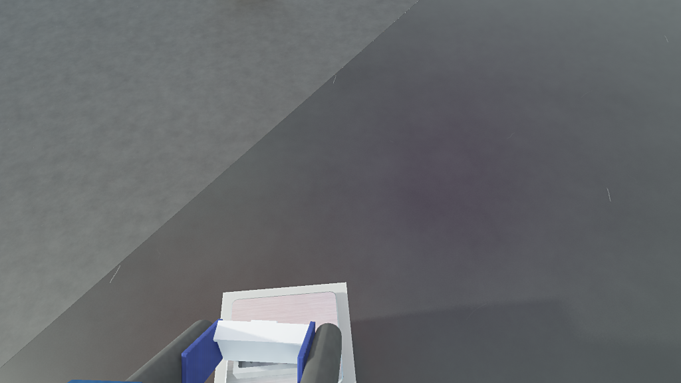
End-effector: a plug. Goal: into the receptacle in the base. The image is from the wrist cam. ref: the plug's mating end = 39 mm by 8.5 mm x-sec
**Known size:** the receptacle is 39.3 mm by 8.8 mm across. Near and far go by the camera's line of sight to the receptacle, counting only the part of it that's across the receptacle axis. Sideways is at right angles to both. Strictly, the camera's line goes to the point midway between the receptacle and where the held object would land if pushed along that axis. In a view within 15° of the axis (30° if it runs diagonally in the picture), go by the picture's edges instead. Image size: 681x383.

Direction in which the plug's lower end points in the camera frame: [-0.02, 0.74, 0.67]
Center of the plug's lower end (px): (266, 353)
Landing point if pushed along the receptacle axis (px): (267, 355)
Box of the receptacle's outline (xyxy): [238, 341, 321, 368]
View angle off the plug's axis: 27.2 deg

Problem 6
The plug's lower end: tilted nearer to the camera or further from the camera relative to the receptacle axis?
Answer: Nearer

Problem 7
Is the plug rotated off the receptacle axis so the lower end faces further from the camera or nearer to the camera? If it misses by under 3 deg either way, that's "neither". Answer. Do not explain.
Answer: Nearer

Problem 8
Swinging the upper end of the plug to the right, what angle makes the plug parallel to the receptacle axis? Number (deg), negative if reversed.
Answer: -6.6
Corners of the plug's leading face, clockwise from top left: (227, 343), (308, 346), (307, 364), (223, 360)
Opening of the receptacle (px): (280, 354)
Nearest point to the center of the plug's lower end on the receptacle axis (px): (279, 352)
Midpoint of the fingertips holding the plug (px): (266, 340)

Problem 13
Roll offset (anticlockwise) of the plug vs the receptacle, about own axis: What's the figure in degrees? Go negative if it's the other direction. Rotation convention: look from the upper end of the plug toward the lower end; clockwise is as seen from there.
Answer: -7.0
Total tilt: 9.8 deg
